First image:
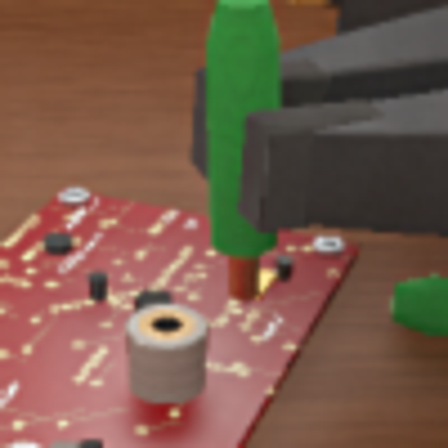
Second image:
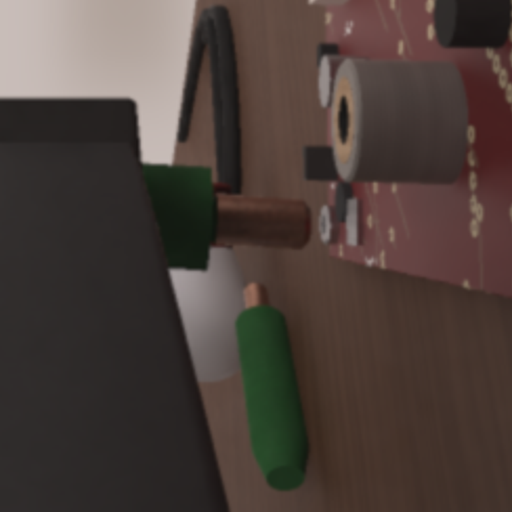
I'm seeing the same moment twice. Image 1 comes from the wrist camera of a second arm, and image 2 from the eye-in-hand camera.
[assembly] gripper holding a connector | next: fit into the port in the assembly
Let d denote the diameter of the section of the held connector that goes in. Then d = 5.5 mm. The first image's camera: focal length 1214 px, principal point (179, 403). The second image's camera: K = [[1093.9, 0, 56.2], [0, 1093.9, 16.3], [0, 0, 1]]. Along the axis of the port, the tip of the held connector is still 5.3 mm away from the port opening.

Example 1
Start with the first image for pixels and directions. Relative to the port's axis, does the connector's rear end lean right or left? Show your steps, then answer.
Tip at (244, 296)
30 mm back along its center line: (243, 135)
If it were straight, that would be at (251, 133)
The difference has a component of 8.3 px left
At about 6.3 px/mm, that's 8.3 / 6.3 = 1.3 mm
Its rear end leans asin(1.3 / 30) = 2° that way, so its tip points right
Answer: left
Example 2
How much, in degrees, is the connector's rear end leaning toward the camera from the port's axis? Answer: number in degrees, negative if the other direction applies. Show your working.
Tip at (244, 296)
30 mm back along its center line: (243, 135)
If it were straight, that would be at (251, 133)
The difference has a component of 1.9 px toward the camera
At about 2.51 px/mm, that's 1.9 / 2.51 = 0.8 mm
Its rear end leans asin(0.8 / 30) = 2° that way, so its tip points away from the camera
Answer: +2
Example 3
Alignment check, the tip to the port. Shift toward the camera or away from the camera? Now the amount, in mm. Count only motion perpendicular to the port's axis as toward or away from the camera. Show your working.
The first image: tip at (244, 296), port at (166, 324)
The second image: tip at (309, 224), port at (343, 120)
Let g be the gap along the axis, d the offset away from the first image's camera, and s the offset to the right in the first image
s ≈ 13.4 mm
In the first image it looks 4.9 mm out along the axis: 0.85 g + 0.53 d - 0.02 s = 4.9
In the second image it looks 3.7 mm out along the axis: 0.98 g - 0.2 d - 0.09 s = 3.7
Solving: g = 5.3 mm, d = 1.3 mm
Answer: toward, 1.3 mm
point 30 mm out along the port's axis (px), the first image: (167, 165)
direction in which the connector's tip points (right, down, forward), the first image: [0.04, 0.80, 0.60]
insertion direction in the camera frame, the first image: [-0.01, 0.81, 0.58]
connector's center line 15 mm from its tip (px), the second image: (172, 216)
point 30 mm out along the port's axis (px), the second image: (87, 113)
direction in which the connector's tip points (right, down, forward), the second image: [1.00, 0.05, -0.08]
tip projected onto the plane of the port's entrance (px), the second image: (357, 226)
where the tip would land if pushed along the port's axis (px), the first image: (243, 322)
